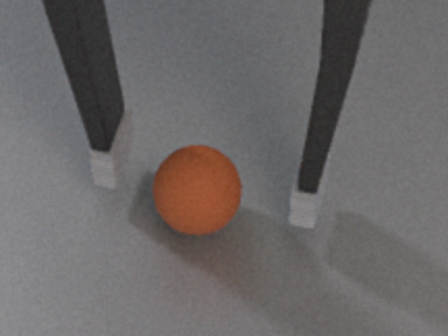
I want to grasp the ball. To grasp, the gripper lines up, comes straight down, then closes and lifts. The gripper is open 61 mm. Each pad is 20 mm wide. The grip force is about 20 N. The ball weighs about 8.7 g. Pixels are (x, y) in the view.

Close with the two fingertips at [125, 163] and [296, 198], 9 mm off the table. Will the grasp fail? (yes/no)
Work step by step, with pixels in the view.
Way in: clear.
The fingers overlap it by 21 mm from their tips.
Width at the pads: 30 mm
Once gripped, the pads press on it head-on.
Weight: about 8.7 g
Center of mass: [197, 190], 8 mm horizontally from the middle of where it's gripped
The pads can hold that.
Answer: no
